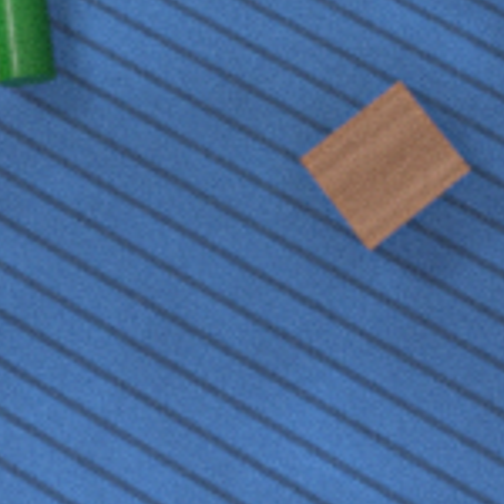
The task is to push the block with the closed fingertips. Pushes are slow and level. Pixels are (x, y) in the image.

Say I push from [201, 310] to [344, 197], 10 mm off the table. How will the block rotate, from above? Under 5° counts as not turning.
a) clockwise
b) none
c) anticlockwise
b
